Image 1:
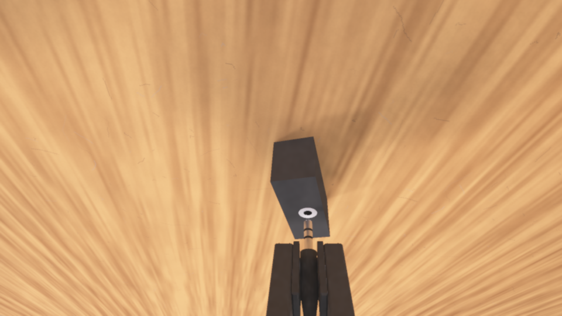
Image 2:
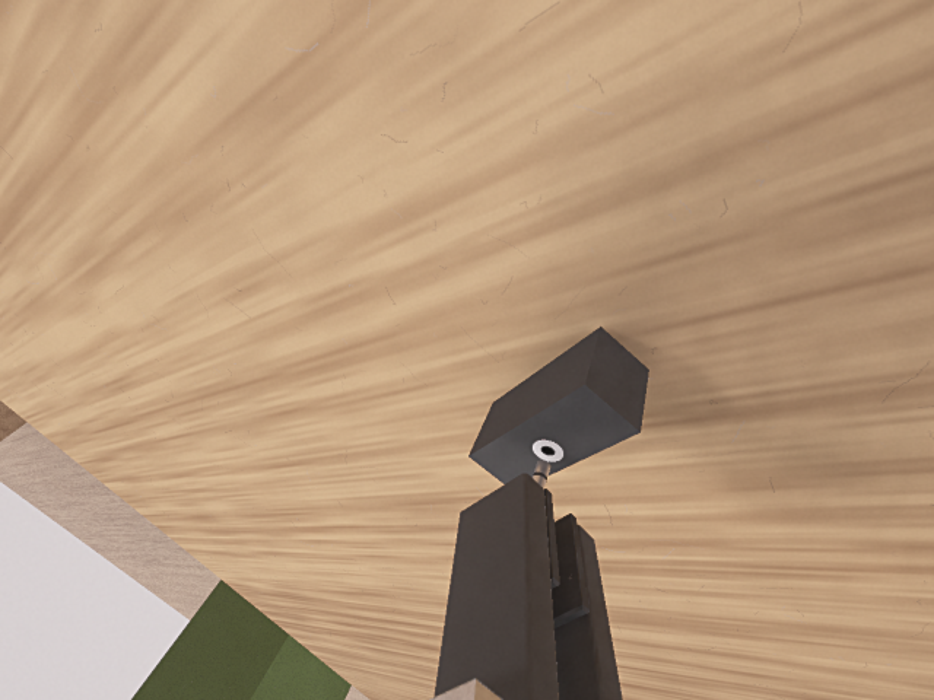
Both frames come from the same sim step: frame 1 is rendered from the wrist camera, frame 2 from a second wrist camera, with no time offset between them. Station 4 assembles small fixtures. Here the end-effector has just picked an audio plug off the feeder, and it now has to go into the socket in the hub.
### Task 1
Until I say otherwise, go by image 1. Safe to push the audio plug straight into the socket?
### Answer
Yes. It's lined up and straight, so push it straight in.
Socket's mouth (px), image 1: [307, 212]
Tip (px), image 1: [307, 221]
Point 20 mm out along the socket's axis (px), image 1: [308, 256]
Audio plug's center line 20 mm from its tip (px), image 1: [308, 267]
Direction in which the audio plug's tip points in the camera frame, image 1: [0.05, -0.73, 0.69]
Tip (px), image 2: [544, 463]
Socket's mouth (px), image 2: [548, 450]
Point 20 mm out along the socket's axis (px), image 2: [527, 517]
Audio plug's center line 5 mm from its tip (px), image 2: [539, 479]
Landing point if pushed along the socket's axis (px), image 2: [548, 450]
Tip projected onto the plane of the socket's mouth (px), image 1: [307, 212]
